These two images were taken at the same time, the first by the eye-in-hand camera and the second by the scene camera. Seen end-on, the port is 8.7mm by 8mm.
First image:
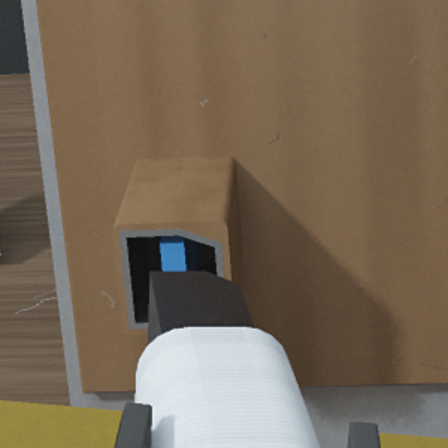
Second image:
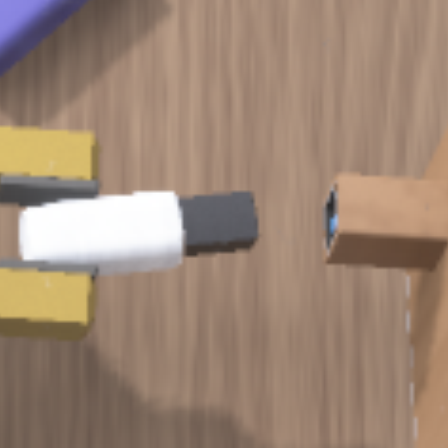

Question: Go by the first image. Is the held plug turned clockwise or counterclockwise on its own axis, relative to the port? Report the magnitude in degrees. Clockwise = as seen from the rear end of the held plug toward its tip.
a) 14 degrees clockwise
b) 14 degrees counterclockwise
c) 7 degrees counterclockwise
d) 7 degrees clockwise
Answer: d
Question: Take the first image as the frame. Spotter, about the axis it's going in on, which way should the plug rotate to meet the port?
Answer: Counterclockwise
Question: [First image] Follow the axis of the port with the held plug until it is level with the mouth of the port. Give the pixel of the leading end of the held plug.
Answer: (204, 248)
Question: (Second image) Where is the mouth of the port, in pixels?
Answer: (330, 218)
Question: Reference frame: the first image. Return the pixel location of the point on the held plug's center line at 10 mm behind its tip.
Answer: (207, 376)
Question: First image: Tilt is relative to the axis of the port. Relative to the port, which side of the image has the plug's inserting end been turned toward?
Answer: Left
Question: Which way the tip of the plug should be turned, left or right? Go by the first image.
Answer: It should be turned to the right.
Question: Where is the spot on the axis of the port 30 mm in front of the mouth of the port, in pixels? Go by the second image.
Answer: (138, 205)
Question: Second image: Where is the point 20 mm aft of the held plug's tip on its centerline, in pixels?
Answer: (124, 234)
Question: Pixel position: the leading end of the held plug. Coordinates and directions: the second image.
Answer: (251, 221)
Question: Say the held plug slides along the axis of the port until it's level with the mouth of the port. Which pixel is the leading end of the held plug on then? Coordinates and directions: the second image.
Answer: (335, 227)
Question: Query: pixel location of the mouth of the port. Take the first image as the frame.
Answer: (173, 279)
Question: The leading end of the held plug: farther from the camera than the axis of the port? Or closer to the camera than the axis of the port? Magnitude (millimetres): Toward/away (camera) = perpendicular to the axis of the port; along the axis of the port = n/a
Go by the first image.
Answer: 3.6 mm closer
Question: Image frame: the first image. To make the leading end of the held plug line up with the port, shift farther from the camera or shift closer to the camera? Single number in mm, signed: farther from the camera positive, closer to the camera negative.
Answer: 3.6
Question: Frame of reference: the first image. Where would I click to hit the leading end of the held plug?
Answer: (193, 314)
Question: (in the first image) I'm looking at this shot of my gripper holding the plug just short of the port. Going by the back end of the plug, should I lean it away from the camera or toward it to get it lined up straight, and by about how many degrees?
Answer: Away from the camera, 3°
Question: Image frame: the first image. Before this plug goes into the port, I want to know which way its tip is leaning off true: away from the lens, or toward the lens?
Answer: Away from the lens
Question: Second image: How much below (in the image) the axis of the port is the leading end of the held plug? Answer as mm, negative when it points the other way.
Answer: 1.3
